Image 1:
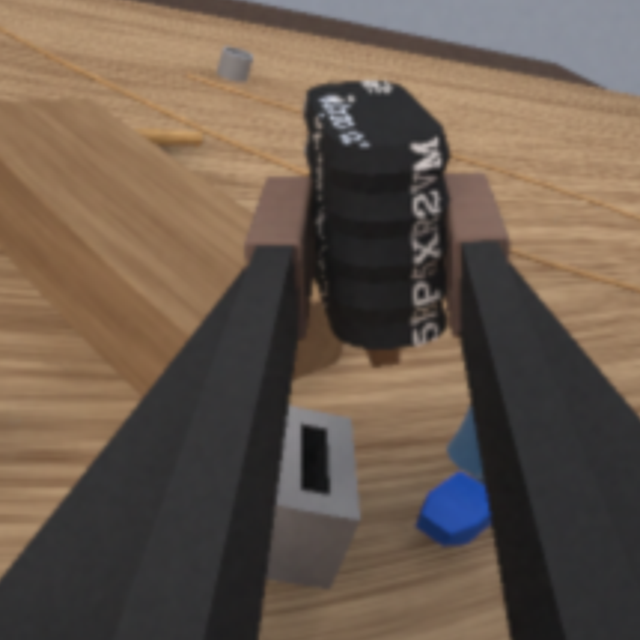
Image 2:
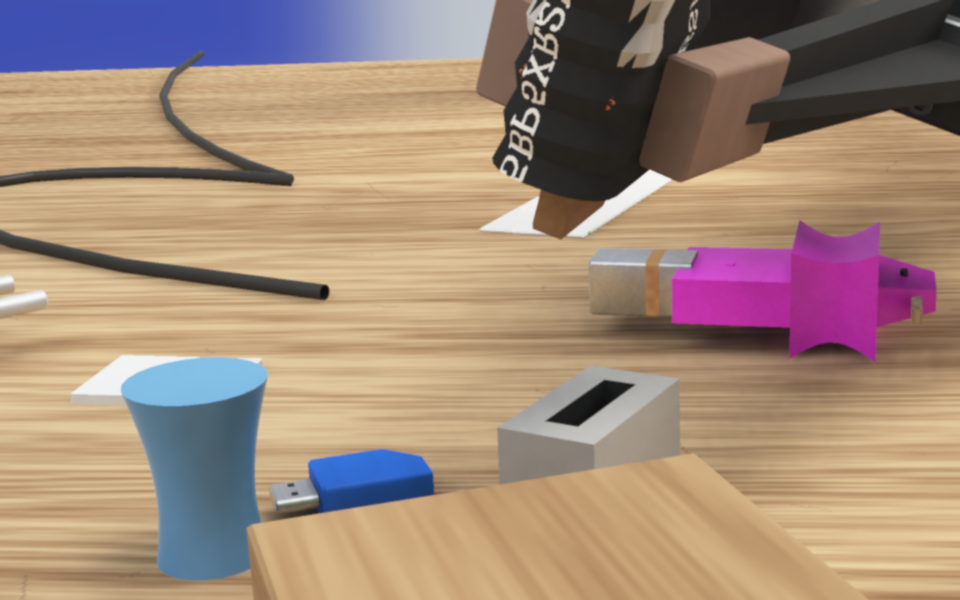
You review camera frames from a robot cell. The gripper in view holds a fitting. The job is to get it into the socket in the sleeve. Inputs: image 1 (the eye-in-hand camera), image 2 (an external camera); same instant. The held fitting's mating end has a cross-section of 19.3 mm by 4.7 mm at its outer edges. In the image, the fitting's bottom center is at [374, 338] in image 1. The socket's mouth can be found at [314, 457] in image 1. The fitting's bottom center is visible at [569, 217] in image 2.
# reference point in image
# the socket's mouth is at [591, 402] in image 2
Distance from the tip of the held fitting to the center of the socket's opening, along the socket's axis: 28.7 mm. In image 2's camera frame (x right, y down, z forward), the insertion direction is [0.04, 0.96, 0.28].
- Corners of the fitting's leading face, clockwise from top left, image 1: [351, 314], [375, 311], [399, 364], [372, 368]
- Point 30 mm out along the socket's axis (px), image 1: [359, 329]
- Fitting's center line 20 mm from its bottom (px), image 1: [371, 234]
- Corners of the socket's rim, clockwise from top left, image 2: [544, 421], [604, 379], [636, 384], [578, 426]
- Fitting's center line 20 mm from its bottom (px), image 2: [603, 89]
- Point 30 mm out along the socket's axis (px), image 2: [587, 210]
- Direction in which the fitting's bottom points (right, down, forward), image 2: [-0.22, 0.88, 0.42]
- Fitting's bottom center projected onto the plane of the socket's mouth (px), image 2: [573, 399]
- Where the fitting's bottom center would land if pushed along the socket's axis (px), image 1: [330, 460]

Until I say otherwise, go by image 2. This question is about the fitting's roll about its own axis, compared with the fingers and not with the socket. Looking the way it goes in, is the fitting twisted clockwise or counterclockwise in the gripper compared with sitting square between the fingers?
It's twisted counterclockwise in the gripper.

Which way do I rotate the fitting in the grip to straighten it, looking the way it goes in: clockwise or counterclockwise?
clockwise

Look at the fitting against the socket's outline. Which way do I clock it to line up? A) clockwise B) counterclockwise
A

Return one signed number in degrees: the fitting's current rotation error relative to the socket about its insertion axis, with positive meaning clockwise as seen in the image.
-8

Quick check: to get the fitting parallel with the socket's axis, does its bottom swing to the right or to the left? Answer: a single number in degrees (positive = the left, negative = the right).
-15

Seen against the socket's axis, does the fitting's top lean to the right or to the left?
Right

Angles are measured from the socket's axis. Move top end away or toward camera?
away

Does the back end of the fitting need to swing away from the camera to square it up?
Yes
